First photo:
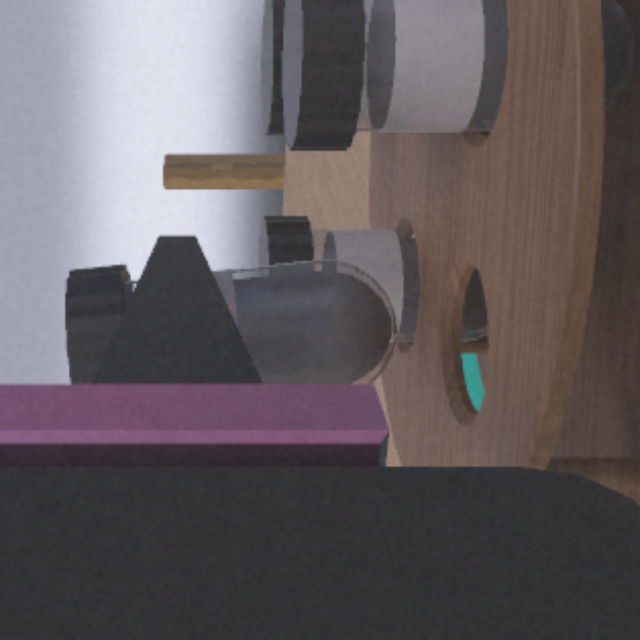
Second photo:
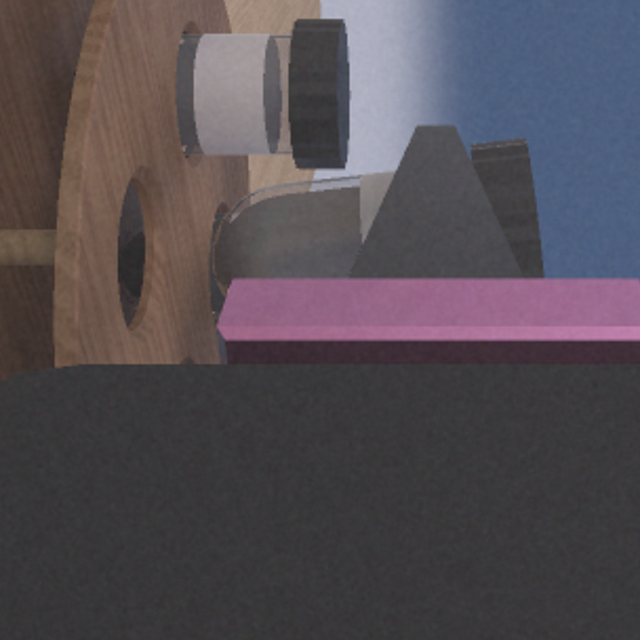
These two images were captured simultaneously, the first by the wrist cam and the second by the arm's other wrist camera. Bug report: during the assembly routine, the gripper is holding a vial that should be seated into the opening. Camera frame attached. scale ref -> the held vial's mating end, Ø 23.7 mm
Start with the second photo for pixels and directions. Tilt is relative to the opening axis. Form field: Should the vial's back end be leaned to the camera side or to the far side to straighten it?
The back end should be leaned 3° to the far side.
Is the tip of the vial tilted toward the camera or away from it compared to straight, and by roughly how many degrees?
Away from the camera, 3°
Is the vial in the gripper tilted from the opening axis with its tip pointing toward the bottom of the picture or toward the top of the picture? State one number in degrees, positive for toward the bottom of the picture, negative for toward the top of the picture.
6
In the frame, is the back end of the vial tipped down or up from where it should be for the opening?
up
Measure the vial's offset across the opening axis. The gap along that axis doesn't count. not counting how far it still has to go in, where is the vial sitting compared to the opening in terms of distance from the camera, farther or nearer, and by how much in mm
farther, 2 mm
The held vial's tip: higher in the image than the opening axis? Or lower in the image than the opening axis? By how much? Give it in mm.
lower, 2 mm
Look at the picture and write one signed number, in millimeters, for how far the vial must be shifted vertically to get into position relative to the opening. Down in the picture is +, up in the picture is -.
-2 mm
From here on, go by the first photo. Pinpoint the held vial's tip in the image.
(394, 322)
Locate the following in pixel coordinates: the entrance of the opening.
(462, 339)
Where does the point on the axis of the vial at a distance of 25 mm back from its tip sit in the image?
(246, 338)
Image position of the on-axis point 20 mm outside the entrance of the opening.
(343, 339)
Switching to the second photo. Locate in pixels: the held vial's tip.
(216, 263)
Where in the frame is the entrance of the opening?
(143, 253)
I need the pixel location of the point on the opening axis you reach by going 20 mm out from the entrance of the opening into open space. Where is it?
(265, 253)
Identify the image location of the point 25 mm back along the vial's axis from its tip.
(365, 246)
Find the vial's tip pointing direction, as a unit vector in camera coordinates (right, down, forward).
[-0.99, 0.11, 0.05]
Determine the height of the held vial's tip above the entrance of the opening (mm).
11 mm
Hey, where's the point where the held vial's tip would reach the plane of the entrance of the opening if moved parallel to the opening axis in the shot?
(147, 263)
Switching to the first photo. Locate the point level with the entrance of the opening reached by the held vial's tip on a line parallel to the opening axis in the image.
(462, 322)
